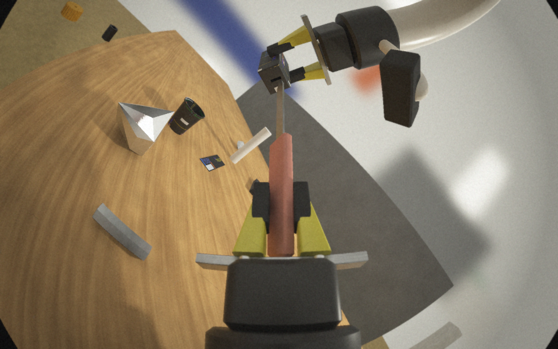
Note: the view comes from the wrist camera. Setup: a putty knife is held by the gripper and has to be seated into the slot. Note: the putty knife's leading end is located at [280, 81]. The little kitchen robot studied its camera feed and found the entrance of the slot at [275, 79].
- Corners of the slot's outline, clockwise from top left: [270, 80], [280, 76], [281, 78], [271, 82]
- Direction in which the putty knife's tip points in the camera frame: [0.00, -0.90, 0.43]
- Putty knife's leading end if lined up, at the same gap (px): [275, 83]
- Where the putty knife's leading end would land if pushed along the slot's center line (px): [280, 77]

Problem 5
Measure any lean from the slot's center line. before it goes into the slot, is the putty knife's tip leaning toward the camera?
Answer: yes

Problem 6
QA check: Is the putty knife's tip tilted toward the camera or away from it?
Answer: The tip is tilted 10° toward the camera.

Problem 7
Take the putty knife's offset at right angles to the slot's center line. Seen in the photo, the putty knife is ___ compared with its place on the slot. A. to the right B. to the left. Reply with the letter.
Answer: A

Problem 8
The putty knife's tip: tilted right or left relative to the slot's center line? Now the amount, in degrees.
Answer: 0 deg

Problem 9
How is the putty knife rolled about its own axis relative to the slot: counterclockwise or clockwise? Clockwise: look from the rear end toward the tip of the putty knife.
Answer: Counterclockwise

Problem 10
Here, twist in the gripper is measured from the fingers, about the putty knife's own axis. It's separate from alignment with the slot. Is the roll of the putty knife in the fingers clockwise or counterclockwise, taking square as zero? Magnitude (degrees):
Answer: Can't tell exactly from this view: somewhere between 39 deg clockwise and 10 deg clockwise. I'd look again from closer, or from another side.

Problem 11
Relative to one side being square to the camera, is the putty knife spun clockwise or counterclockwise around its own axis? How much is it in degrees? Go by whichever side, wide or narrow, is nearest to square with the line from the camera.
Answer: Unclear from this view: somewhere between 44 deg clockwise and 15 deg clockwise. I'd look again from closer, or from another side.
